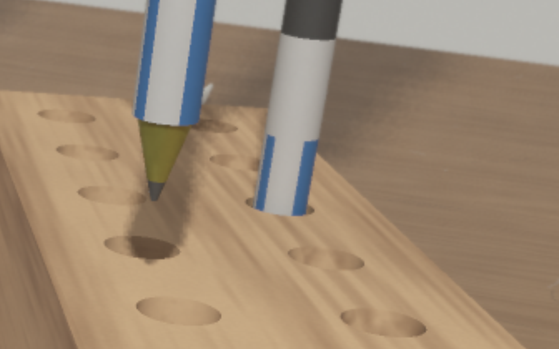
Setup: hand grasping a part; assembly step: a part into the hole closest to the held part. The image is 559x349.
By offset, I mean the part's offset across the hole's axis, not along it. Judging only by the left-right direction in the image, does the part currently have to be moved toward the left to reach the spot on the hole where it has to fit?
No
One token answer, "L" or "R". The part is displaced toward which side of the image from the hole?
L
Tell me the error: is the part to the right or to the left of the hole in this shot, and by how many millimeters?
To the left, 4.6 millimeters
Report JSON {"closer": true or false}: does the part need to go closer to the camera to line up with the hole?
{"closer": true}
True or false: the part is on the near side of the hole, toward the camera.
False
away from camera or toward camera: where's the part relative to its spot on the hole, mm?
away from camera, 3.3 mm
